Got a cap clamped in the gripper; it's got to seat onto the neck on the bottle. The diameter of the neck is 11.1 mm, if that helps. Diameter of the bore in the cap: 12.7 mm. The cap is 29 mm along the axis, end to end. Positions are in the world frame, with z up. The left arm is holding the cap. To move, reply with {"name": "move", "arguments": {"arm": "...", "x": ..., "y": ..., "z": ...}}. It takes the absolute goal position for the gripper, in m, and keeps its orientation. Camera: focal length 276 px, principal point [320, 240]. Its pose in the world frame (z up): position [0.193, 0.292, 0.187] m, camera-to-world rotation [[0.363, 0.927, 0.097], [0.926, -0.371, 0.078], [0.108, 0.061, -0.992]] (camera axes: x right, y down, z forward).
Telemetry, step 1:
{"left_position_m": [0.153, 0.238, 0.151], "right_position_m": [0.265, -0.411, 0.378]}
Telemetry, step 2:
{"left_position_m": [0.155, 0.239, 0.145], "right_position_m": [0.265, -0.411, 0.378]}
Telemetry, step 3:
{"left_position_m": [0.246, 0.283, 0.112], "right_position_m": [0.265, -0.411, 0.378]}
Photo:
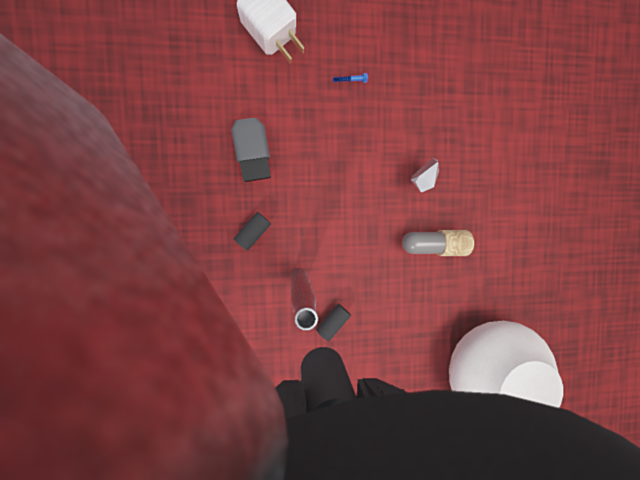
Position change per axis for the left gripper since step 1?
[0.093, 0.045, -0.039]

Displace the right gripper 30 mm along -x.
{"name": "move", "arguments": {"arm": "right", "x": 0.235, "y": -0.411, "z": 0.378}}

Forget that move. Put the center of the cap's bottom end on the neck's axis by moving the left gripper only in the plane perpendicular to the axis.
{"name": "move", "arguments": {"arm": "left", "x": 0.240, "y": 0.282, "z": 0.112}}
